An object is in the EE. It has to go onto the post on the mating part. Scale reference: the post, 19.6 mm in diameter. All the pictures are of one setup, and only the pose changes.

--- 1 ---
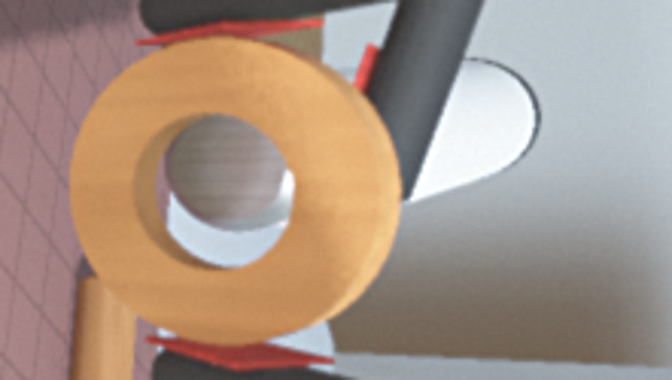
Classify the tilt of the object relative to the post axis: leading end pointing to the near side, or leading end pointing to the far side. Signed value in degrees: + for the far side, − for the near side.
-4.1

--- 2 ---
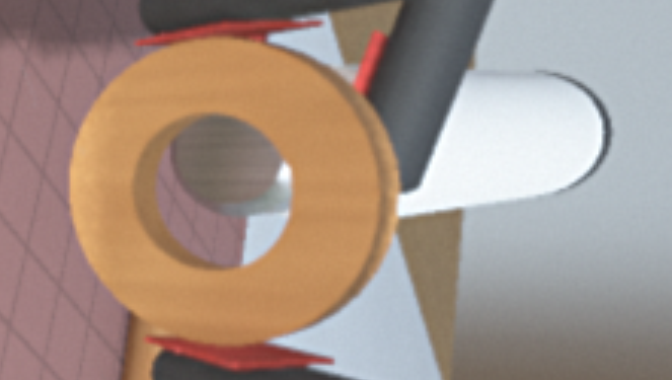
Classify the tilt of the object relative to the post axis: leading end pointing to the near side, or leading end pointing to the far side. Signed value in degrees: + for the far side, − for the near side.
0.0

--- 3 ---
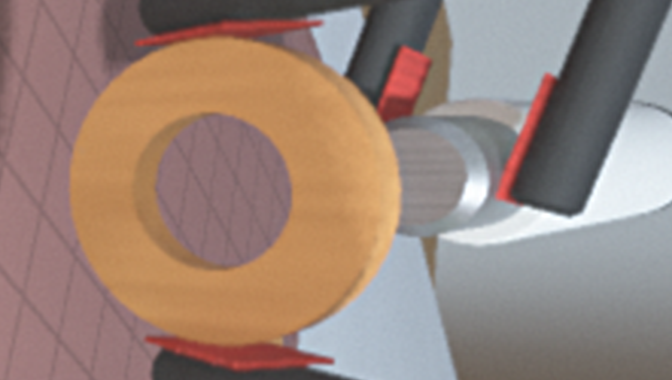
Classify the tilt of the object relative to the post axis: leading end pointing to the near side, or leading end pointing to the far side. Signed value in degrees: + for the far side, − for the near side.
-0.6

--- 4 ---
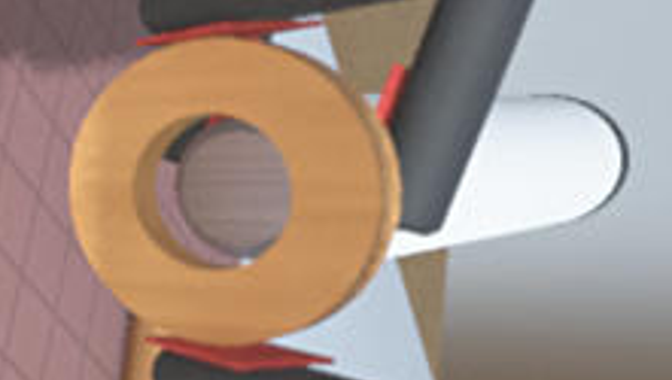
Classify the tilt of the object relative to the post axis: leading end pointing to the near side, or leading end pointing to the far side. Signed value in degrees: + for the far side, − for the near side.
0.0

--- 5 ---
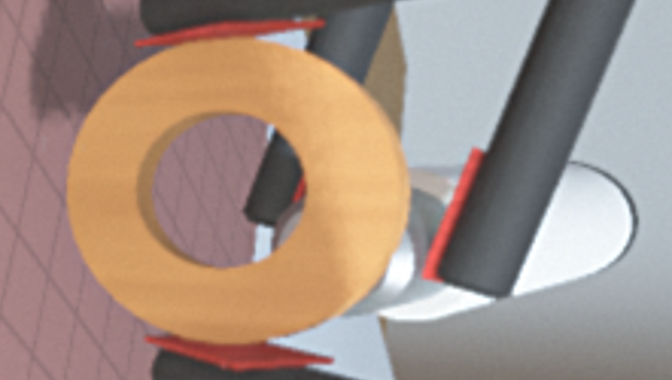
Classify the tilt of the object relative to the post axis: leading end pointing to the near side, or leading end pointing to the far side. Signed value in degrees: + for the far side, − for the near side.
7.5

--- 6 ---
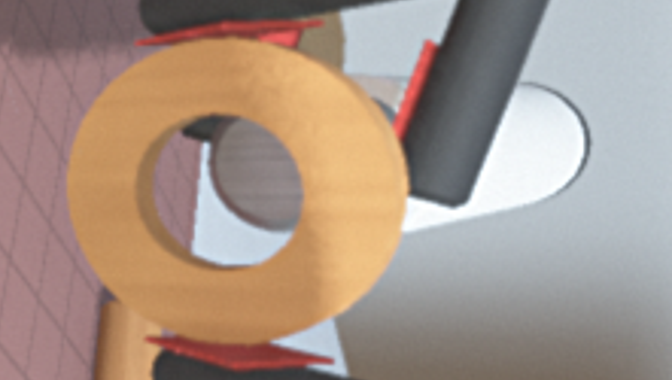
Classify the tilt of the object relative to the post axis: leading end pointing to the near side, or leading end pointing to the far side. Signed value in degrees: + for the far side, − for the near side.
2.4

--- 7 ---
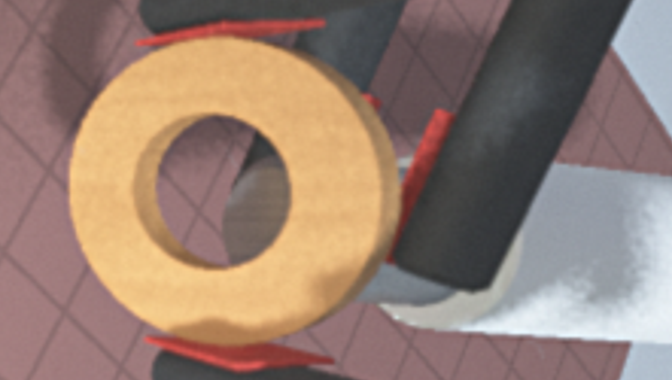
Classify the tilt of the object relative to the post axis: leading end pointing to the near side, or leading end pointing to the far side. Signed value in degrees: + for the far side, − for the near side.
21.0
